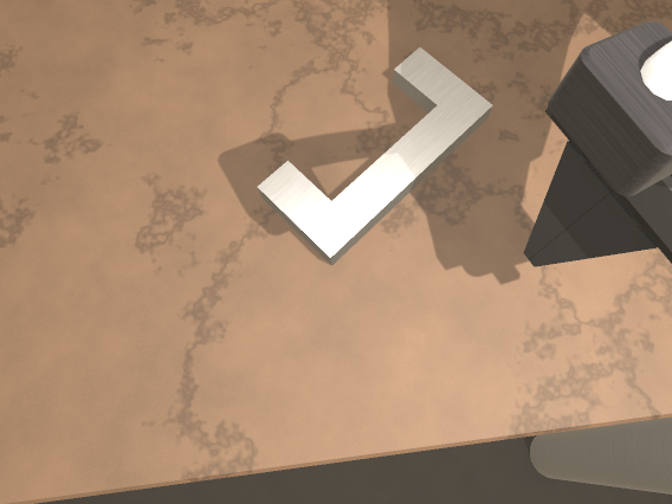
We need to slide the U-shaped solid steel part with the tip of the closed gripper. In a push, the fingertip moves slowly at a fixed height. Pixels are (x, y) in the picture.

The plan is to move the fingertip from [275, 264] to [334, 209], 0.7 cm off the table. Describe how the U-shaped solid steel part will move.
It slides along with almost no turn.
